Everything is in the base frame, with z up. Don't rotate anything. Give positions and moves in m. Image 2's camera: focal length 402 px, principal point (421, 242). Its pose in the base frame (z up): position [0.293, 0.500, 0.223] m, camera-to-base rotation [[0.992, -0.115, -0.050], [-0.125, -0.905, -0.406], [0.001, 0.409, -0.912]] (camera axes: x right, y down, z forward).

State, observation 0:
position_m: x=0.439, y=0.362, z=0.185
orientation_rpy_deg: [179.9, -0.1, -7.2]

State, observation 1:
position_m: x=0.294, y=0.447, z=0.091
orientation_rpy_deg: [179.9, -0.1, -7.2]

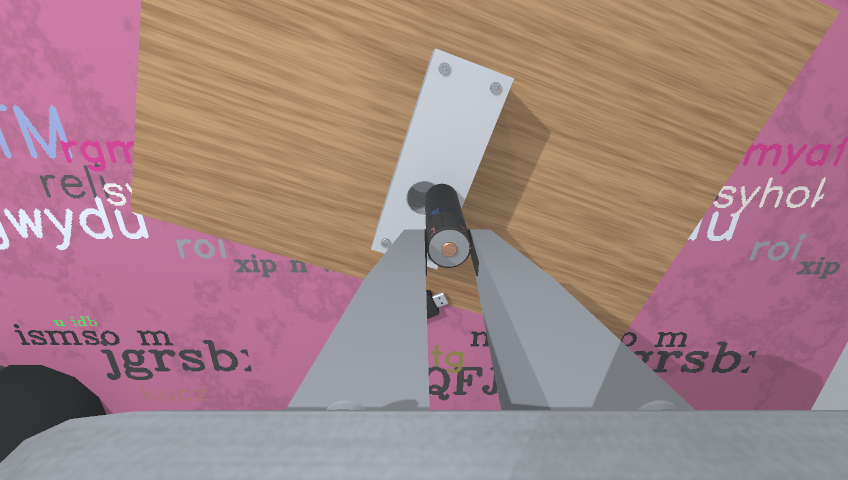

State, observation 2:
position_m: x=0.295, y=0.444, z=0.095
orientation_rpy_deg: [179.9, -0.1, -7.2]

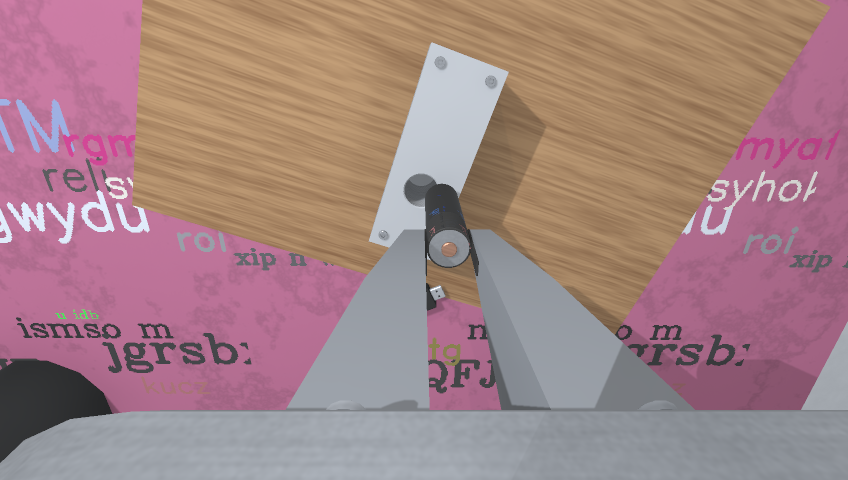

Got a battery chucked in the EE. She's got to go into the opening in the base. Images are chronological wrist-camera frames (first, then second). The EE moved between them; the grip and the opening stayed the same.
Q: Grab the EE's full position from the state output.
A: x=0.295, y=0.444, z=0.095

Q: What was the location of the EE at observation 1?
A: x=0.294, y=0.447, z=0.091
